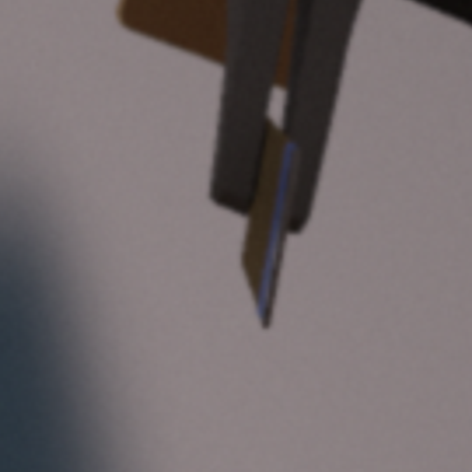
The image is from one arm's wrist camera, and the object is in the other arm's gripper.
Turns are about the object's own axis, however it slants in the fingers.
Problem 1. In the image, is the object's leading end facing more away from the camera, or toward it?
Toward

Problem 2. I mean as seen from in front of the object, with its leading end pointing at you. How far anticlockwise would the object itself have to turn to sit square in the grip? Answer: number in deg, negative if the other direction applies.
-11

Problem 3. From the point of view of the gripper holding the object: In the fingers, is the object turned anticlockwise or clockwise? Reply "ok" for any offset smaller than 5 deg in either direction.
Clockwise

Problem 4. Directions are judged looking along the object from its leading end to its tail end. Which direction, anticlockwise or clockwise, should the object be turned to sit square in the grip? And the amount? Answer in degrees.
11 deg clockwise

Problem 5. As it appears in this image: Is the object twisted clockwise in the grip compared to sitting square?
No
